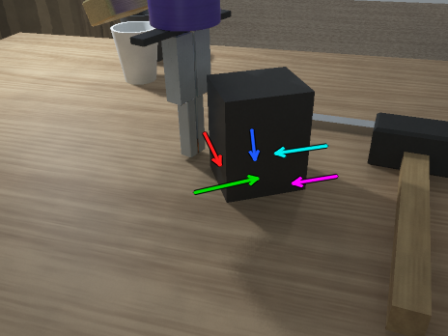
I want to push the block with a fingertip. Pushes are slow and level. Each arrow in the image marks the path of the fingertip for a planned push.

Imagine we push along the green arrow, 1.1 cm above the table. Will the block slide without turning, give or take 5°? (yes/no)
no

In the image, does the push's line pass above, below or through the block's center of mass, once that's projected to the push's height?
Below it

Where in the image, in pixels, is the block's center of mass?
[256, 133]

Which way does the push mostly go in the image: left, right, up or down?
right

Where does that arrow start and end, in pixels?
From [195, 192] to [257, 178]
